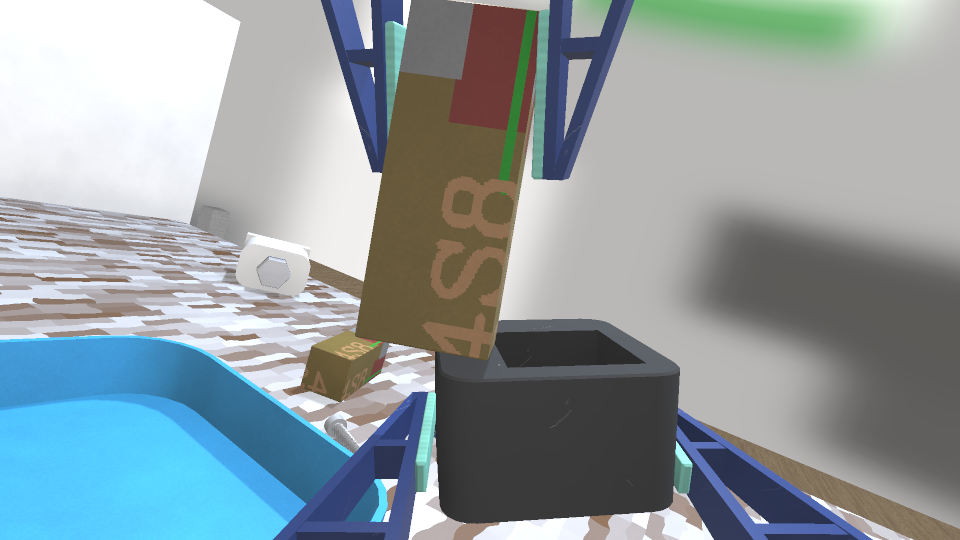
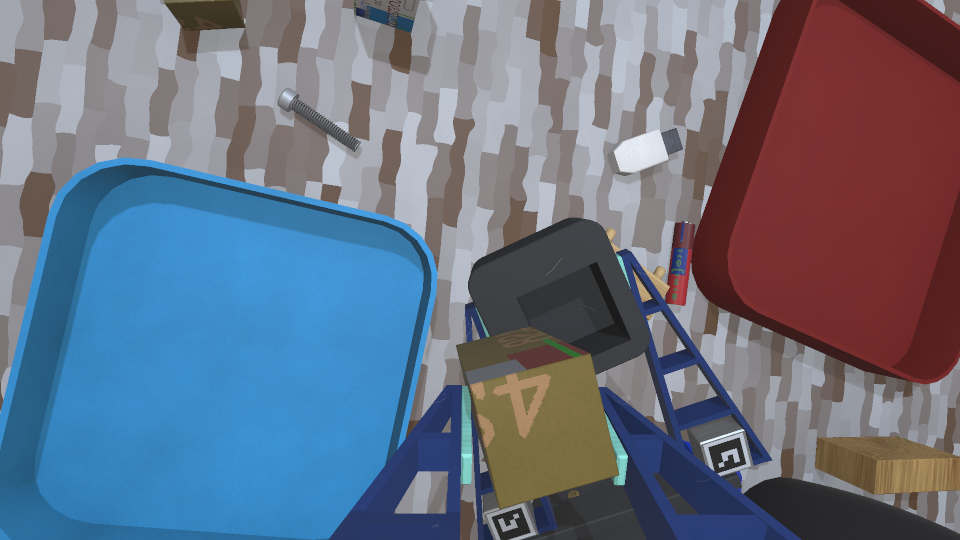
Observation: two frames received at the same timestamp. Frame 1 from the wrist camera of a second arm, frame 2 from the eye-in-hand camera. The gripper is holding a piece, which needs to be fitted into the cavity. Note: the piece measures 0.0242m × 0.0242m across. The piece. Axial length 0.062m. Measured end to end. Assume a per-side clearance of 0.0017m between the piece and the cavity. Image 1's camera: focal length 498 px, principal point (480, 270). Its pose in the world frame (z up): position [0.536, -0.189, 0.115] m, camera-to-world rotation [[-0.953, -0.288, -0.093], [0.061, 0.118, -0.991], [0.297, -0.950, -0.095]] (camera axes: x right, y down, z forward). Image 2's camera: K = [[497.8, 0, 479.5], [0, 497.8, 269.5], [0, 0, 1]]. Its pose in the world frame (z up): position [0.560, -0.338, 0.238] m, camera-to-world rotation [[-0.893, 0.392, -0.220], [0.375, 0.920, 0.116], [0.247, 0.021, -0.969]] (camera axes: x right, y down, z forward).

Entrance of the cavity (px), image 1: (559, 346)
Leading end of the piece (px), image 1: (432, 340)
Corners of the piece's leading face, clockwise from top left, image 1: (354, 337), (390, 324), (494, 343), (487, 361)
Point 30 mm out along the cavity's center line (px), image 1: (562, 208)
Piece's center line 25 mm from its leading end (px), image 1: (452, 217)
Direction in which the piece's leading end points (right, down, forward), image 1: [-0.17, 0.99, 0.00]
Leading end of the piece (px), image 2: (501, 372)
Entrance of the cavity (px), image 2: (573, 318)
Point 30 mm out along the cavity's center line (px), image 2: (593, 346)
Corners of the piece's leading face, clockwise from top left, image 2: (455, 345), (529, 326), (547, 400), (473, 420)
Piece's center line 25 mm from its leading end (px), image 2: (514, 389)
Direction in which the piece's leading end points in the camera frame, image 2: [-0.09, 0.03, 1.00]
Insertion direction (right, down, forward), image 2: [0.02, -0.13, 0.99]
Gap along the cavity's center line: 3.5 mm
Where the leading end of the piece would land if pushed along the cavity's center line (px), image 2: (501, 369)
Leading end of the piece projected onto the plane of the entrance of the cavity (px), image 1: (432, 357)
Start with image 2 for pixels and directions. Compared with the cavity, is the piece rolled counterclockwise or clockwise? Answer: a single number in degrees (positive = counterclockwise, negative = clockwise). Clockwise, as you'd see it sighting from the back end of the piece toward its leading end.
-12
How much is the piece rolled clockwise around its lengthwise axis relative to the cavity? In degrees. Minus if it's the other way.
+12
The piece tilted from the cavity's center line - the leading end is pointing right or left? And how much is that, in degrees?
9° left
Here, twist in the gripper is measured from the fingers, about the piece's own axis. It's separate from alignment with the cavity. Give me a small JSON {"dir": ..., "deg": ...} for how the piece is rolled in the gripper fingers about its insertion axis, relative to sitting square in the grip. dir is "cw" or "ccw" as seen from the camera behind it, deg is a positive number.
{"dir": "ccw", "deg": 15}
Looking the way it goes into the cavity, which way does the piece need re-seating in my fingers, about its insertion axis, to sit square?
Clockwise
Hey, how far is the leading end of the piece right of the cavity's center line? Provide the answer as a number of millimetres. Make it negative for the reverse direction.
-26.8
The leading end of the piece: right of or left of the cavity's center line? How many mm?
26.8 mm left
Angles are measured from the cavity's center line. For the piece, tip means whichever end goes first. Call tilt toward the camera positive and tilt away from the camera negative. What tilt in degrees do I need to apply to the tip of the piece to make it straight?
+7°
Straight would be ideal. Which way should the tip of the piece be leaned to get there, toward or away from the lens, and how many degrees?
Toward the lens, 7°
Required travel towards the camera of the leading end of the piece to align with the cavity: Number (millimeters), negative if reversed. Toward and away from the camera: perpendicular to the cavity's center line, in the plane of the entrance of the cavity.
+8.8
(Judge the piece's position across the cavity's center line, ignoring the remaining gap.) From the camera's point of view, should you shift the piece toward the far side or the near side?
The near side
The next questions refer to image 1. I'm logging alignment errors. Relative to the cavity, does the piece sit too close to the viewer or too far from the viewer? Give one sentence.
It sits too close to the viewer.
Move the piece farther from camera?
Yes
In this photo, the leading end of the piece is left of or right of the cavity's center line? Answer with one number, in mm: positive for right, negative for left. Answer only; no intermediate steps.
-26.5
